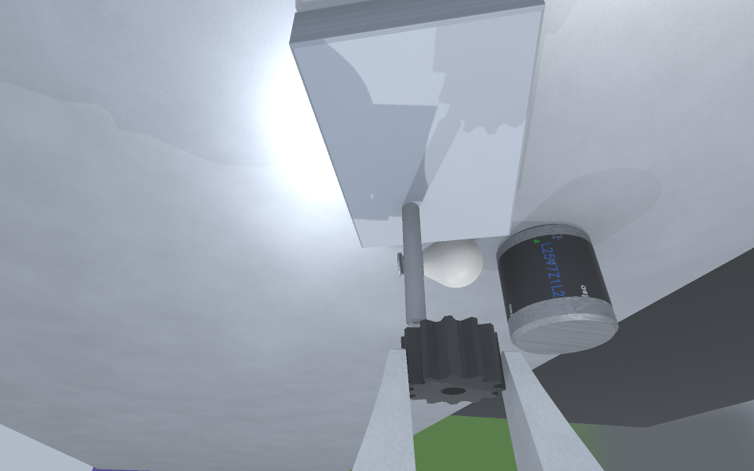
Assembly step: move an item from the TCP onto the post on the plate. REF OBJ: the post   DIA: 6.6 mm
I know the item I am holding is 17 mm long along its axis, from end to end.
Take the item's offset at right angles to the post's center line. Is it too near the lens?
Yes
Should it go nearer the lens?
No
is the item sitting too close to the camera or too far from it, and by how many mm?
too close to the camera, 3.7 mm
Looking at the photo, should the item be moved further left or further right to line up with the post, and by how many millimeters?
Further left, 9.7 mm
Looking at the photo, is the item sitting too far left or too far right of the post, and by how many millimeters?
Too far right, 9.7 mm
